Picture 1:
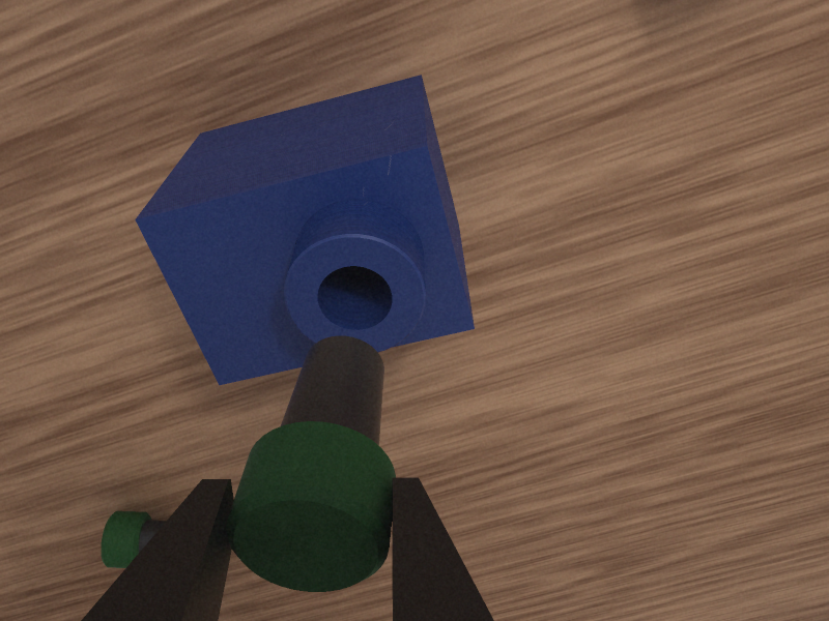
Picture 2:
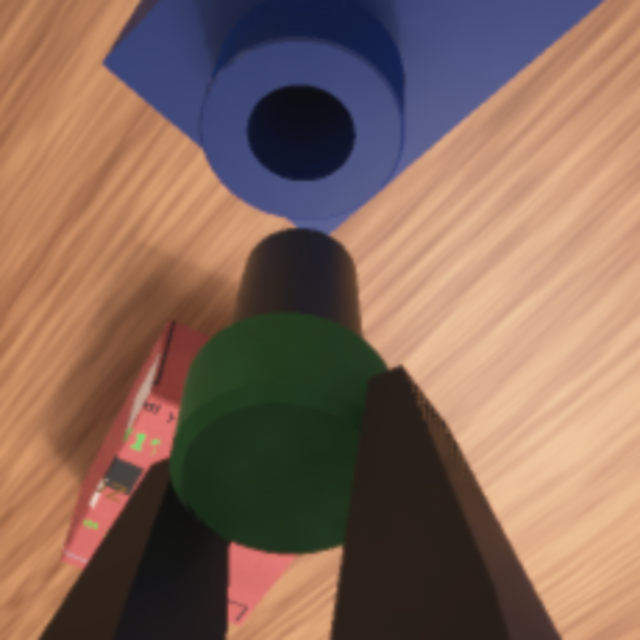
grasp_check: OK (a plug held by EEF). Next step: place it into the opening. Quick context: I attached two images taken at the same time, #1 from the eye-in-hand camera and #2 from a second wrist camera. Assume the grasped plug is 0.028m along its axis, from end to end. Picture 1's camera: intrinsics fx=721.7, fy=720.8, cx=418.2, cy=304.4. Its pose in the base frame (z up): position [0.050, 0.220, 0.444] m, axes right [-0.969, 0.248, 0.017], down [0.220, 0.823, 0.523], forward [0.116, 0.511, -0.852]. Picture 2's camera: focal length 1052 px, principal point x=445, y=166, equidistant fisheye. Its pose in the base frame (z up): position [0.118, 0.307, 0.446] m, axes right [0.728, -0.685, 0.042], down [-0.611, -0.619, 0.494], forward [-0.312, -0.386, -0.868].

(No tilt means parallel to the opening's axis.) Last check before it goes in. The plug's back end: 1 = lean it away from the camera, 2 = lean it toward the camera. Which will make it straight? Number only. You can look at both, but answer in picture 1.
2
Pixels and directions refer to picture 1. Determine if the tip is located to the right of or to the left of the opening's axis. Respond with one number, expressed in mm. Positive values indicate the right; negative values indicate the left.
-0.4
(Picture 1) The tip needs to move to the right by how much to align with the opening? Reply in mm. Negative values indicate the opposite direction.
0.4
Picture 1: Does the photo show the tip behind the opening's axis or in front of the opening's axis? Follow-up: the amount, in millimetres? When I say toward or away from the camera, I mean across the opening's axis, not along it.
3.2 mm in front
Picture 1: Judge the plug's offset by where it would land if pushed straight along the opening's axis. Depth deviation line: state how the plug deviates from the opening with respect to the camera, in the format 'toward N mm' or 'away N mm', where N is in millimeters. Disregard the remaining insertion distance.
toward 3.2 mm
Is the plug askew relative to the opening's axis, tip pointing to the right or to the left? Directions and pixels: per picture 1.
right
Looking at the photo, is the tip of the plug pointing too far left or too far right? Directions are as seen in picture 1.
It's pointing too far right.
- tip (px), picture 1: x=344, y=367
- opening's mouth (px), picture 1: x=354, y=298
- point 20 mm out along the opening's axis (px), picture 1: x=346, y=373
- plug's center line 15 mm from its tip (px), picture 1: x=326, y=451
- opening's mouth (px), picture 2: x=300, y=134
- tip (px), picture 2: x=300, y=277
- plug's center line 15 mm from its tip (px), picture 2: x=292, y=373
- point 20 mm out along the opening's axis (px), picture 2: x=284, y=234
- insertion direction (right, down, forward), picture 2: [-0.04, -0.49, 0.87]
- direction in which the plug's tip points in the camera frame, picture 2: [-0.08, -0.42, 0.90]
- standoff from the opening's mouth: 23.0 mm
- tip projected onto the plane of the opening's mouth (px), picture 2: x=315, y=156
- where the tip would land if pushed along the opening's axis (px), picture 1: x=354, y=281
